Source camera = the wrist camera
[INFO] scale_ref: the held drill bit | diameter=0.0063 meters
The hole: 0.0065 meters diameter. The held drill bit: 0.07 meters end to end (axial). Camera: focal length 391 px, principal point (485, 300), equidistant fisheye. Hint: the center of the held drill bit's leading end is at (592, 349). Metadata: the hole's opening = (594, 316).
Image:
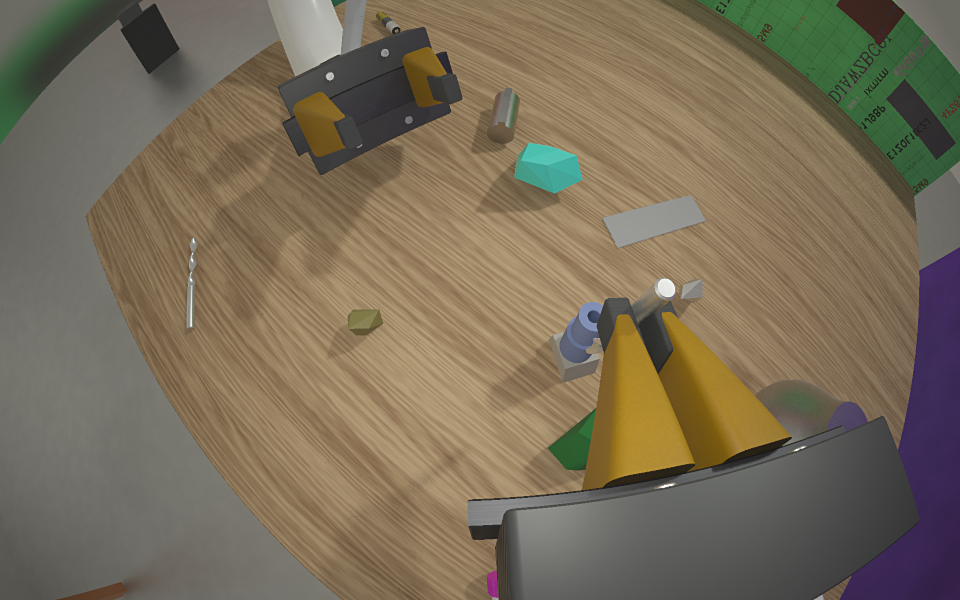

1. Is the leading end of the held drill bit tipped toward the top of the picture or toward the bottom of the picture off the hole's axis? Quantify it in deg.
8.4 degrees up

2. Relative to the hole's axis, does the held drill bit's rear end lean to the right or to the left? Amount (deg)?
0.5 degrees right

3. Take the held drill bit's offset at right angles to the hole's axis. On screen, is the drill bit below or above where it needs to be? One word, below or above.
below

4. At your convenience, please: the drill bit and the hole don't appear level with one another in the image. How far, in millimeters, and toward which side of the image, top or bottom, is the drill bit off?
Toward the bottom, 21 mm

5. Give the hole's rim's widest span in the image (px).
14

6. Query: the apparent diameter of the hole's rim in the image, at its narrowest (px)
12

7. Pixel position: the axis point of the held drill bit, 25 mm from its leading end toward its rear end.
(611, 333)

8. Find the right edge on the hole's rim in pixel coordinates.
(601, 316)

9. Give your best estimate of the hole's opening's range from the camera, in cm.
18.5 cm

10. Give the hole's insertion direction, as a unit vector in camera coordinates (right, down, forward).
[-0.01, 0.47, 0.88]

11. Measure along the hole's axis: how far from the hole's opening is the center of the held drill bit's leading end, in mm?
12 mm

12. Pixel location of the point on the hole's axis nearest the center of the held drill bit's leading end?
(601, 304)

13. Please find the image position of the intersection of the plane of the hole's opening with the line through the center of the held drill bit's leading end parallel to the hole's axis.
(585, 358)

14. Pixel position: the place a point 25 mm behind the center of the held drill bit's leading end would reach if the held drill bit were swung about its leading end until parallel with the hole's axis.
(609, 324)
